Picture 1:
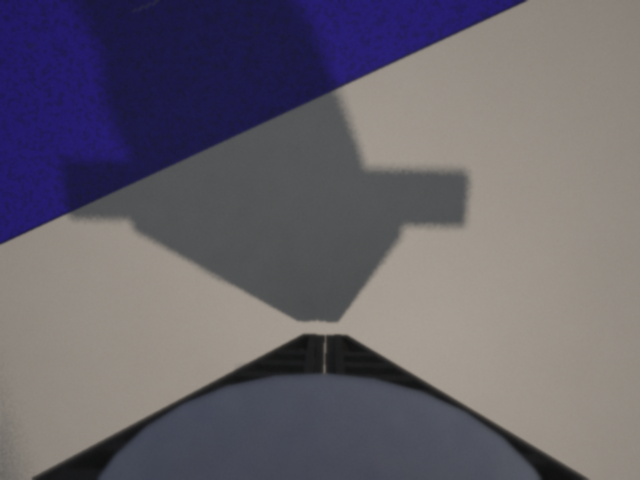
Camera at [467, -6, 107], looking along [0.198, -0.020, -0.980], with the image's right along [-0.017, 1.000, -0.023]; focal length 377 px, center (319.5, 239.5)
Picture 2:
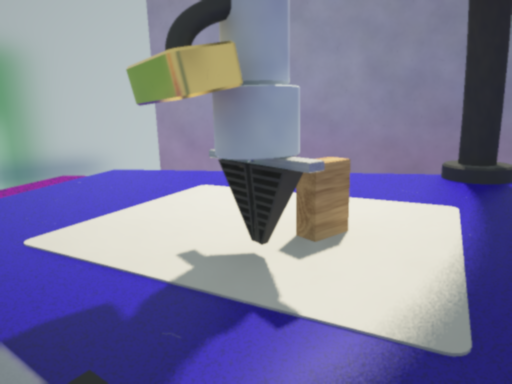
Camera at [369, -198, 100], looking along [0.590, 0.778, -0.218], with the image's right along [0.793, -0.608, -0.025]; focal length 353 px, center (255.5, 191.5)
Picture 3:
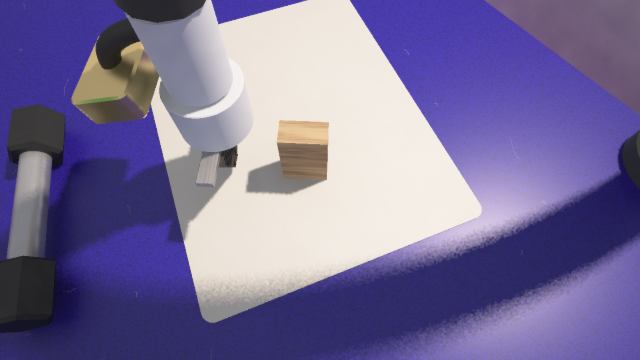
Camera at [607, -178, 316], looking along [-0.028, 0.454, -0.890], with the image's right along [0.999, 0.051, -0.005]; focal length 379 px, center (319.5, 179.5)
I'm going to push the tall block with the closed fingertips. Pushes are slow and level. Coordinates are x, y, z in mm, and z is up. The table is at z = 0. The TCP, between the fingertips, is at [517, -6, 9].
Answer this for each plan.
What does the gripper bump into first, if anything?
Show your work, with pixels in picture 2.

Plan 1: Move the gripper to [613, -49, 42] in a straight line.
Path of the gripper's tip: [259, 241] to [390, 186]
Height above the table: 9 mm to 42 mm
After 46 mm, a finger hits the tall block at [316, 164].
Answer: The tall block
